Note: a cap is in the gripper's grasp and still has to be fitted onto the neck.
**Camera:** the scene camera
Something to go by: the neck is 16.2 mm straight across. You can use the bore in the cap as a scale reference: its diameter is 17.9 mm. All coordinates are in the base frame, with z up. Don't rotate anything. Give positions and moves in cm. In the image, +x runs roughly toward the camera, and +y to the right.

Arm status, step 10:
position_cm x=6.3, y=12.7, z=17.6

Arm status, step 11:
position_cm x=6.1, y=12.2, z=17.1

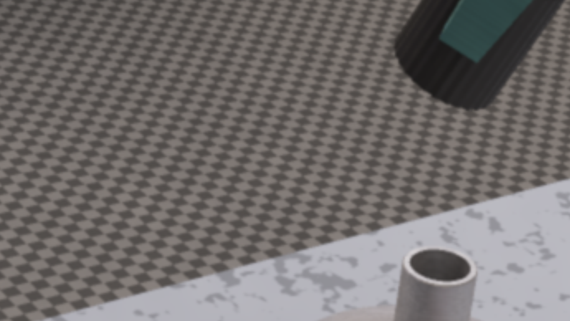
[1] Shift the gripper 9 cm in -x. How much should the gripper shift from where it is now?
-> x=-9.0, y=0.0, z=0.0

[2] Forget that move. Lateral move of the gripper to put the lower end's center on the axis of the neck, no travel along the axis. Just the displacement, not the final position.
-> x=0.1, y=0.5, z=0.0

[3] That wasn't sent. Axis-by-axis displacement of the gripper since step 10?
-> x=-0.2, y=-0.5, z=-0.5
